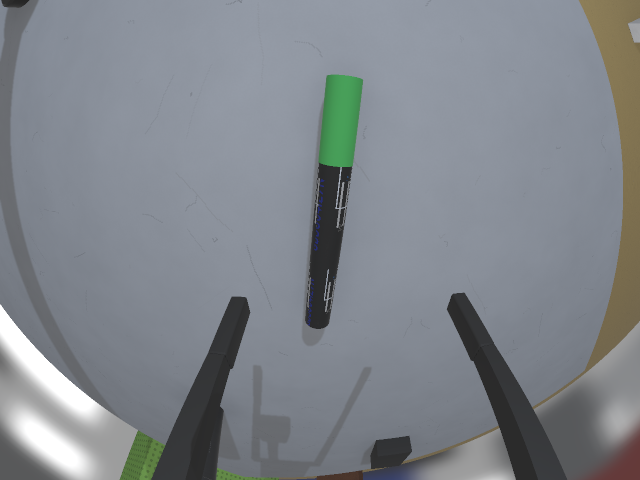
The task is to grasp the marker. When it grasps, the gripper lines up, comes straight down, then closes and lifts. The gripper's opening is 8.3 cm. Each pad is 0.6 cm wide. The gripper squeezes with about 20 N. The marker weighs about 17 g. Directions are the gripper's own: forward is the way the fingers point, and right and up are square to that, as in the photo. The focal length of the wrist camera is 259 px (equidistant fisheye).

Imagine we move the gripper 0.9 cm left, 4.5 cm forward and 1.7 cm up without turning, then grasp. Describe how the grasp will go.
It's held firmly, and lifts cleanly.

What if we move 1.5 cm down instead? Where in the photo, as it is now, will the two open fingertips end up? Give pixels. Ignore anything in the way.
(255, 329) and (439, 325)

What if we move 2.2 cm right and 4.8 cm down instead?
(308, 372) and (457, 362)
